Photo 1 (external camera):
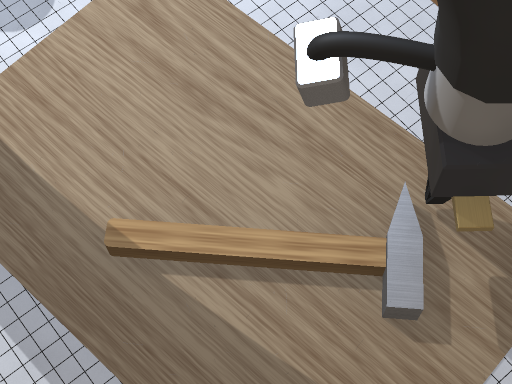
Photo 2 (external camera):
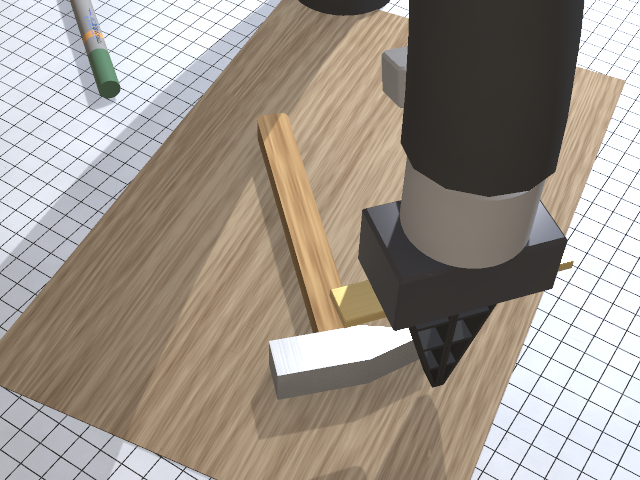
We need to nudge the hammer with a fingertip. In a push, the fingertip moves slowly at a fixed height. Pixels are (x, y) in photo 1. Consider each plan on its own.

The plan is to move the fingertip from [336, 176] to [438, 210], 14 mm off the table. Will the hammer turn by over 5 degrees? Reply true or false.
true

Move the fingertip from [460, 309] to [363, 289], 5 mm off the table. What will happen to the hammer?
It slides, and turns clockwise by about 40° (seen from above).

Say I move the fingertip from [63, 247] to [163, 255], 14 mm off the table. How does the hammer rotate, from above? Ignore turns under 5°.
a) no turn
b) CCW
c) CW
a
